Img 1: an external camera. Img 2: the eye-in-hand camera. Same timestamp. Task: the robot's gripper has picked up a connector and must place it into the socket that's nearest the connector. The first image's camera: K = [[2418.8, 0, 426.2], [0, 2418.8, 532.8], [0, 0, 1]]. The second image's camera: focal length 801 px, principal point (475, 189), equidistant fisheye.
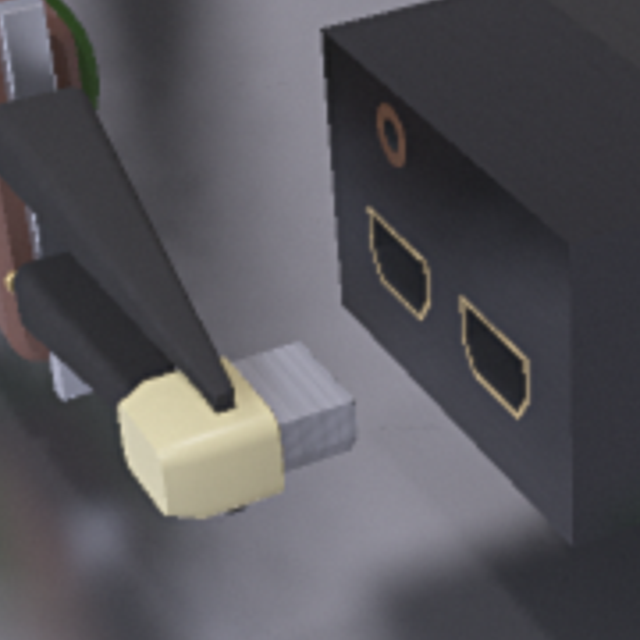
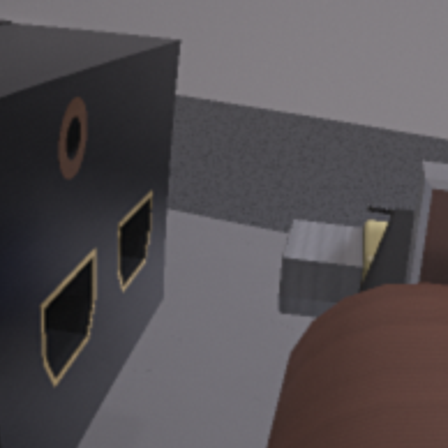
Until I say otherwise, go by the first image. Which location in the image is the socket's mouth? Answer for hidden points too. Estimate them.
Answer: (494, 361)

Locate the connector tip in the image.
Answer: (330, 399)

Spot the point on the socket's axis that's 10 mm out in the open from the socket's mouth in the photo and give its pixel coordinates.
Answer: (447, 376)

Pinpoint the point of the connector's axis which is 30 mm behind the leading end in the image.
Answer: (181, 447)

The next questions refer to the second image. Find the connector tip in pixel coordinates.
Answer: (284, 267)

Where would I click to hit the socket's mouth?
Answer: (135, 241)

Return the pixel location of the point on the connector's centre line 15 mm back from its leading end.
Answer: (358, 276)

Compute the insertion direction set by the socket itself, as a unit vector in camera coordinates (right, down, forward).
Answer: [-0.98, -0.12, -0.17]

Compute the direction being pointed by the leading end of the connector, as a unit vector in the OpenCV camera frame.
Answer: [-0.98, -0.13, -0.17]

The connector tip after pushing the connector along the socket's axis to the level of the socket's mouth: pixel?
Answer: (130, 247)

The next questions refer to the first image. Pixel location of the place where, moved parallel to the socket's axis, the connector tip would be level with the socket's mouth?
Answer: (484, 351)

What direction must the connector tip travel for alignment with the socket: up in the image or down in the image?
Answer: Down

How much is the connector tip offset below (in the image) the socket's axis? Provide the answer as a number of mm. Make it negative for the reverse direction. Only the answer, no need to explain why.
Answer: -2

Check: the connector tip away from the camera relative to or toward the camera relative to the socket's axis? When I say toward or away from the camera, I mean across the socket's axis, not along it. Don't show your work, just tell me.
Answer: Away

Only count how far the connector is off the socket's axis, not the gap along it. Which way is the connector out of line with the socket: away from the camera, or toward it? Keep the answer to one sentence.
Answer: It is out of line away from the camera.
